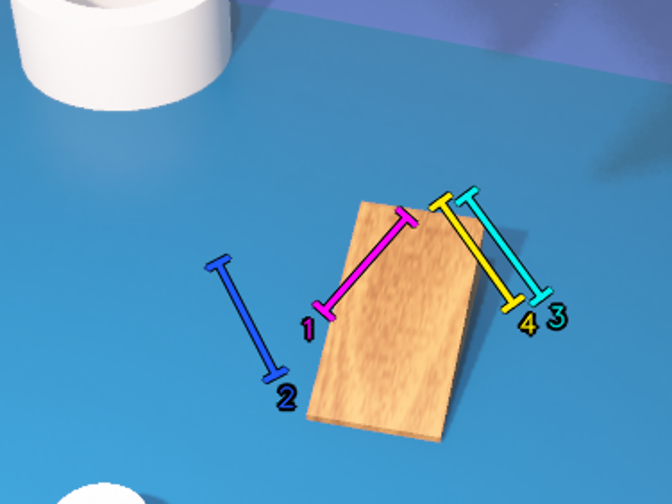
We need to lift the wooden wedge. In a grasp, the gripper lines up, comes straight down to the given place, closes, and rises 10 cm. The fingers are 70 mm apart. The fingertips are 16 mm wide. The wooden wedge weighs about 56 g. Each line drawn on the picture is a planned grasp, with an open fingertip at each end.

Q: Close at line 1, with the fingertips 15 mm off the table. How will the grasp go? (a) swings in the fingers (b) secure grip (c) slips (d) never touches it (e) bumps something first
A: e
